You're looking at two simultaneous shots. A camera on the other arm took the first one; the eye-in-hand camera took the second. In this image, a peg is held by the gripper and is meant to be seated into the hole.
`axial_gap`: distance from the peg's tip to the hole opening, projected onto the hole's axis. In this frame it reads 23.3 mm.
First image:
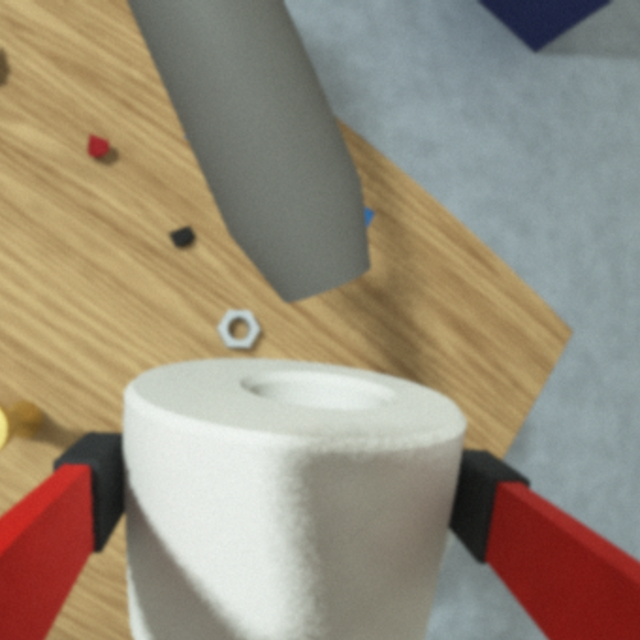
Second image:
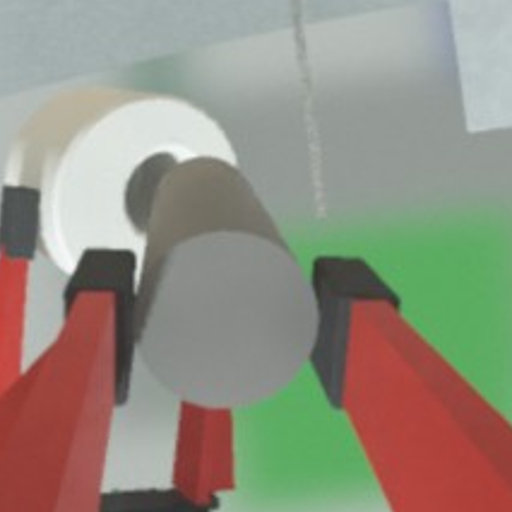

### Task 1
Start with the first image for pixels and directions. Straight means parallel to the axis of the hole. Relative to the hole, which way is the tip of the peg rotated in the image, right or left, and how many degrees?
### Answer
Right, 27.9 degrees
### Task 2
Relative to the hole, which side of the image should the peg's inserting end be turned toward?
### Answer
Left
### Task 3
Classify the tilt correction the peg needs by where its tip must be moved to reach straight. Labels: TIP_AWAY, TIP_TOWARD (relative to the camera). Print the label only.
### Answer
TIP_TOWARD
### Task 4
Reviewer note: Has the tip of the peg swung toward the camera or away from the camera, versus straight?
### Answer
The tip has swung 7.2° away from the camera.
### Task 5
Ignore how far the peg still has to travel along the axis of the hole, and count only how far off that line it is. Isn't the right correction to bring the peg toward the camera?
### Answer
Yes
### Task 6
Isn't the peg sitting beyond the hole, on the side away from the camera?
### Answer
Yes
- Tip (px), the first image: (327, 283)
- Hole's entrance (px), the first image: (319, 388)
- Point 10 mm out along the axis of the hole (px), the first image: (324, 344)
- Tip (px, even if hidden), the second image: (201, 196)
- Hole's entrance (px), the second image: (167, 195)
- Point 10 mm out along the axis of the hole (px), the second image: (181, 200)
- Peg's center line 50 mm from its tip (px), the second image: (207, 226)
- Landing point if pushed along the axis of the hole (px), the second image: (168, 185)
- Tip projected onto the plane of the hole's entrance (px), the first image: (316, 384)
